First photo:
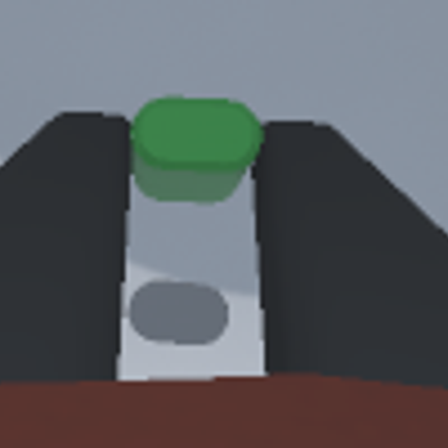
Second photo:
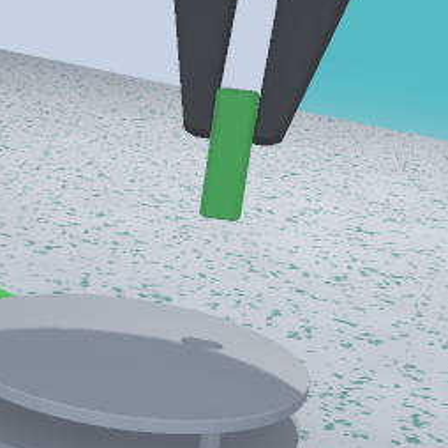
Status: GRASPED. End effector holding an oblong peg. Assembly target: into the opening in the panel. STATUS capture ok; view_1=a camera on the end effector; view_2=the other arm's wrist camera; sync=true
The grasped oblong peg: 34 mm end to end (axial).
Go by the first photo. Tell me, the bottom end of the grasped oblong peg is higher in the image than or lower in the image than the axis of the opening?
Higher
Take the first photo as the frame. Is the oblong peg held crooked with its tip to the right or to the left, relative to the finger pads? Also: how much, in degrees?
0°
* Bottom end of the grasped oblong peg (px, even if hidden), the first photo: [186, 172]
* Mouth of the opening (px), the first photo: [178, 312]
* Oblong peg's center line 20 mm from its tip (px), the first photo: [192, 151]
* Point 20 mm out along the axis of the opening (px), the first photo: [179, 309]
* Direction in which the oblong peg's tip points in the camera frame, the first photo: [0.00, 0.09, 1.00]
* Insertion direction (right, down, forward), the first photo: [0.02, 0.10, 1.00]
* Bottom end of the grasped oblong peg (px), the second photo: [219, 217]
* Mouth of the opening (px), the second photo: [201, 343]
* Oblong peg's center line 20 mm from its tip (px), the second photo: [230, 143]
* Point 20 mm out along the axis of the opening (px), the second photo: [212, 277]
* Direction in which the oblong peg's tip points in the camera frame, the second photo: [-0.10, 0.93, 0.36]
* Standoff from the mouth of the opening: 40.2 mm
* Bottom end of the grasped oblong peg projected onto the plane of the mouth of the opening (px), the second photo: [196, 357]
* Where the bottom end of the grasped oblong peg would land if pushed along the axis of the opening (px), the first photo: [183, 204]
